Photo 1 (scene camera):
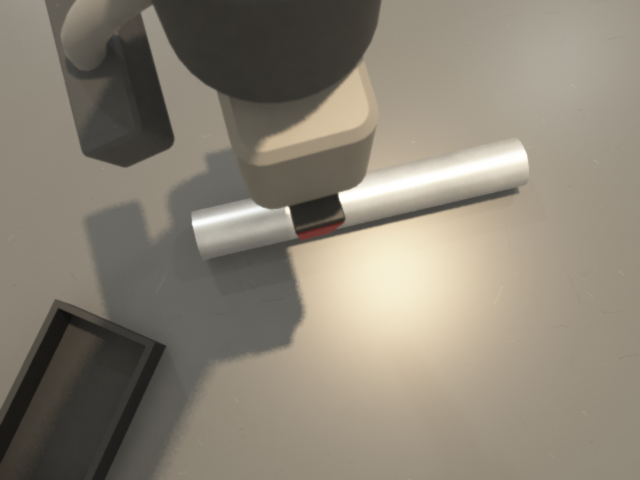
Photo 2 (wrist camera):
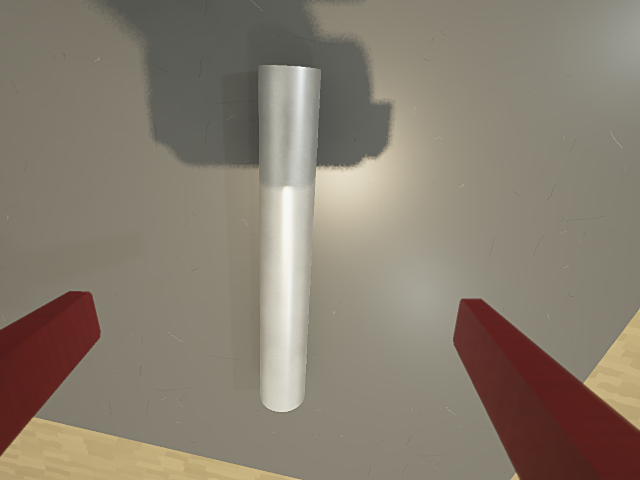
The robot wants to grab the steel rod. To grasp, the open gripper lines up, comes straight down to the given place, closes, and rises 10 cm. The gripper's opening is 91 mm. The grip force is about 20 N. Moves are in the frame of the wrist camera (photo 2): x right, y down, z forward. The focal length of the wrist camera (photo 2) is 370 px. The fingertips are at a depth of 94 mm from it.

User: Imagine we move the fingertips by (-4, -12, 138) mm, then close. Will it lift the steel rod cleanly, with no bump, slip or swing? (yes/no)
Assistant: yes

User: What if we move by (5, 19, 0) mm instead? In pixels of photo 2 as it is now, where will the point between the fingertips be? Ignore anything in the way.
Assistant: (295, 390)

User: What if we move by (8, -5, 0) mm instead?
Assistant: (309, 295)

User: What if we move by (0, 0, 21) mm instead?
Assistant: (284, 301)

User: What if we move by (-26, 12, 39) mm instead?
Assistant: (218, 329)

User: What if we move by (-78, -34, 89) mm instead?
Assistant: (140, 211)

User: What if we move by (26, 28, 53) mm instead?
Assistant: (358, 359)

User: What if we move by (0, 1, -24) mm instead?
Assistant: (262, 350)

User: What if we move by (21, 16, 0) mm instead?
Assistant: (360, 381)
